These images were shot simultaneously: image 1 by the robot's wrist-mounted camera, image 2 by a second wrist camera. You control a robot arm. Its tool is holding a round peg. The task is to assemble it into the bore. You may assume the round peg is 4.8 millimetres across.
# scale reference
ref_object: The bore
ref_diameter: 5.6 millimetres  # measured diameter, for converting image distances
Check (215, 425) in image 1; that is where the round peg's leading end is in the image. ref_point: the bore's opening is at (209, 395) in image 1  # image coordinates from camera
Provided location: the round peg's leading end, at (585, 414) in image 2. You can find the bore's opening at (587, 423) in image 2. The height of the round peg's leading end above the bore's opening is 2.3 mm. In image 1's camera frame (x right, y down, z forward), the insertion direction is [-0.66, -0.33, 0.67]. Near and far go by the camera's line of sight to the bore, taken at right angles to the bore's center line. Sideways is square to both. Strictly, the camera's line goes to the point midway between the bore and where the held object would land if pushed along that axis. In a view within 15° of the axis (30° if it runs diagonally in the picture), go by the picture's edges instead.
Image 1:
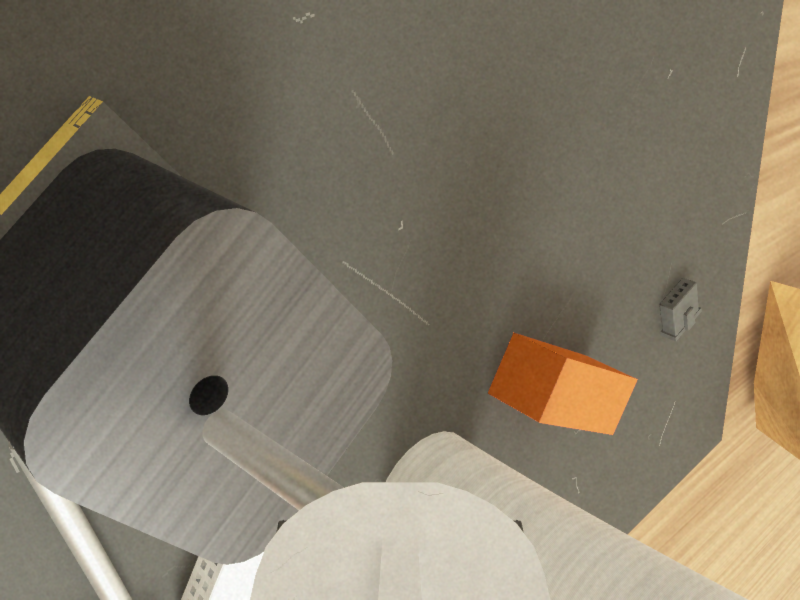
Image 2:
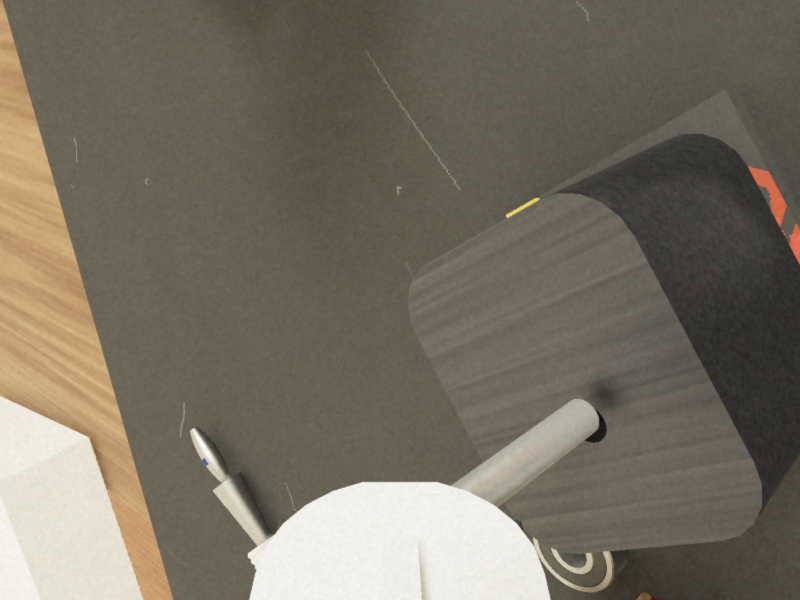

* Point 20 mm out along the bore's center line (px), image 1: (298, 471)
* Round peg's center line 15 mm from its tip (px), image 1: (290, 477)
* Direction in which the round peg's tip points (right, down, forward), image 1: [-0.72, -0.29, 0.63]
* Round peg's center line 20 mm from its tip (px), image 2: (481, 491)
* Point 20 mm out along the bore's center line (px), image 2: (498, 503)
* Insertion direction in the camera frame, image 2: [0.66, -0.34, 0.67]
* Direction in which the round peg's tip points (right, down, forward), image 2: [0.72, -0.33, 0.61]
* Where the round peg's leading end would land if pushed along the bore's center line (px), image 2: (594, 406)
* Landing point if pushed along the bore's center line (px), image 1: (206, 417)

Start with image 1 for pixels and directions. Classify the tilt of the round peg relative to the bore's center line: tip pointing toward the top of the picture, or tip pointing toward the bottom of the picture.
Down

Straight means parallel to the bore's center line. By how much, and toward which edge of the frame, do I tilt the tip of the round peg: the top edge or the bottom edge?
4° toward the top edge

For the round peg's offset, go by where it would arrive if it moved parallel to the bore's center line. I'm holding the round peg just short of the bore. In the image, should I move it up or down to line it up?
up

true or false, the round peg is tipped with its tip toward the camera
true

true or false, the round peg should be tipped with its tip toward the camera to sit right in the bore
false

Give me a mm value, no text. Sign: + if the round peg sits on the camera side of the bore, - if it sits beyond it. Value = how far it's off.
-2.2

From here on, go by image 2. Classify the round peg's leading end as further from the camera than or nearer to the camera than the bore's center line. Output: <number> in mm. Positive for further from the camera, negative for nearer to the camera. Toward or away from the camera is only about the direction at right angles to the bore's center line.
-3.0
